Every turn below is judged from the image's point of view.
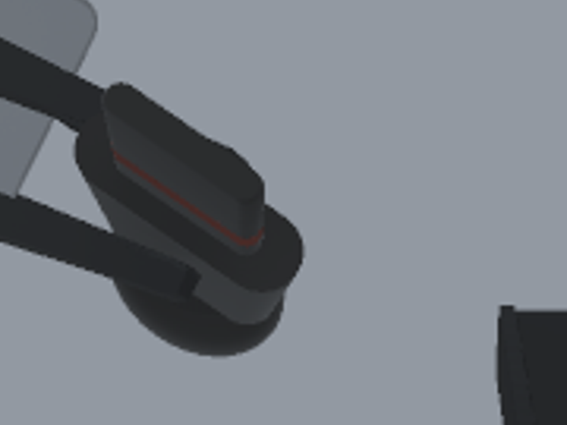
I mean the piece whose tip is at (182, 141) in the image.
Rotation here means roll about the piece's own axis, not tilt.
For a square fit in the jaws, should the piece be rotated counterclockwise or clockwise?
Counterclockwise
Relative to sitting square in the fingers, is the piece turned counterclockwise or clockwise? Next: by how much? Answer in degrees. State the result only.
Clockwise, 9.6°
